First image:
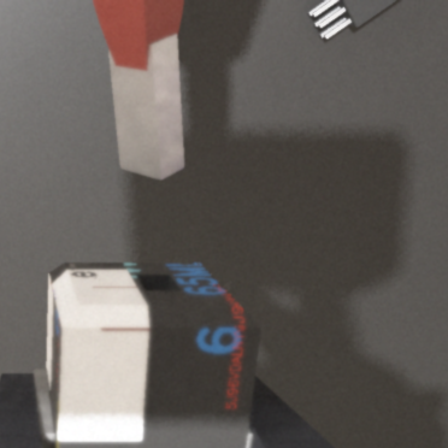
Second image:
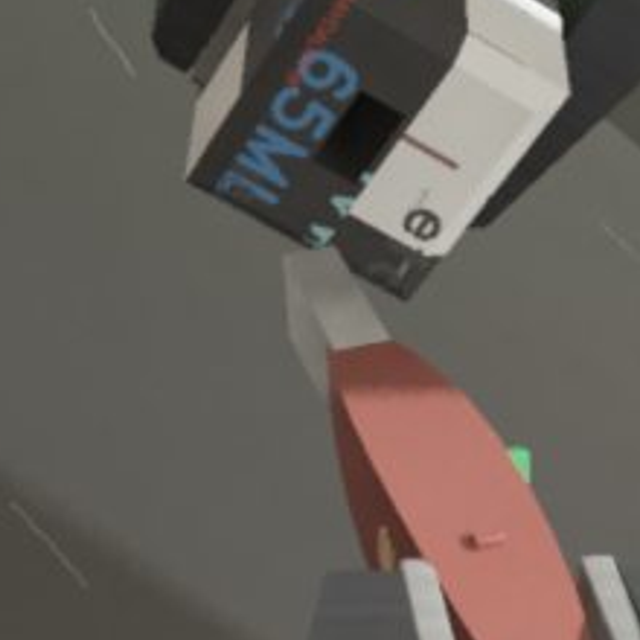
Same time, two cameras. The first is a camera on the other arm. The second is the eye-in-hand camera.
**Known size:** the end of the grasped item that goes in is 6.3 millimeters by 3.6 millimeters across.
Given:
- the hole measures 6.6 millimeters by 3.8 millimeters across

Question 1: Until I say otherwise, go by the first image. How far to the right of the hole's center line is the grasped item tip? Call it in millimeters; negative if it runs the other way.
-1.5
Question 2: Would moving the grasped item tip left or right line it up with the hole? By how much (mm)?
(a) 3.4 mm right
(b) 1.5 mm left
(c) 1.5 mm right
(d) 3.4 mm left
c
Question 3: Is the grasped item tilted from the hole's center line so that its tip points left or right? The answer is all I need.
right
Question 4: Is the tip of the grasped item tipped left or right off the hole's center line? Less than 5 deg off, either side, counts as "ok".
right
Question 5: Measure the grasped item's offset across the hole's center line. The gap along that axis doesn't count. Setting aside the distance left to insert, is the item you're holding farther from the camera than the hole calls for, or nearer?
Farther
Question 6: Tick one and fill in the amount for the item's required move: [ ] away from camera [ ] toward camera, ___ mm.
Toward camera, 6.1 mm
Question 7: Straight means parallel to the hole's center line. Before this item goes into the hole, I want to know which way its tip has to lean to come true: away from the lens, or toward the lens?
Toward the lens
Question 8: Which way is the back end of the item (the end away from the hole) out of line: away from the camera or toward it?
Toward it
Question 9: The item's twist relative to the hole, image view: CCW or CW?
CCW
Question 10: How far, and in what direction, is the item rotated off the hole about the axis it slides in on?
35.2 degrees counterclockwise
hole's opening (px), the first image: (157, 282)
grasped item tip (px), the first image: (151, 168)
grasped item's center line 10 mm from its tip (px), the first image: (144, 79)
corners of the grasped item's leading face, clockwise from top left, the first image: (120, 168), (143, 157), (184, 168), (161, 180)
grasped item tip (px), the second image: (310, 289)
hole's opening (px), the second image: (358, 138)
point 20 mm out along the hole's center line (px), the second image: (353, 289)
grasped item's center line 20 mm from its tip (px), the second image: (389, 432)
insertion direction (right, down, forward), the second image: [0.06, -0.66, 0.75]
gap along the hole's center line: 11.4 mm
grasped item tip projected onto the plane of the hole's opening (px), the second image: (315, 205)
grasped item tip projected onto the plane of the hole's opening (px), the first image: (145, 267)
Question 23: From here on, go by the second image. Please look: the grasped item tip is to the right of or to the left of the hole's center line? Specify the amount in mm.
2.9 mm left
